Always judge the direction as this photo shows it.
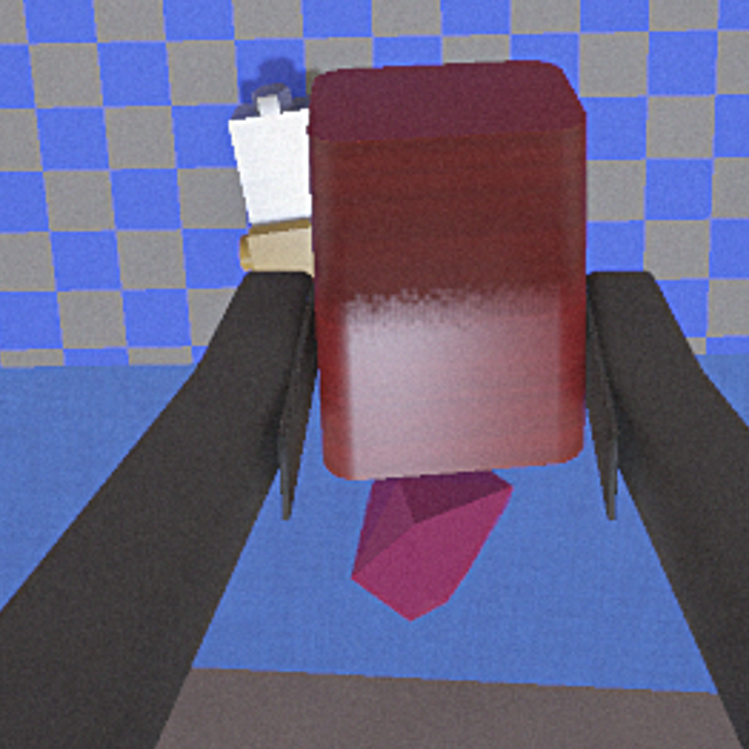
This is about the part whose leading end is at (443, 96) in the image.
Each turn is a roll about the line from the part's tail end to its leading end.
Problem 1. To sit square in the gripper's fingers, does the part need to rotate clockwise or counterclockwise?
clockwise
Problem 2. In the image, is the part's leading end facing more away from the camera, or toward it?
toward
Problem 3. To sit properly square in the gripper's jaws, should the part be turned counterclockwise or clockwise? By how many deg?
clockwise, 5 degrees
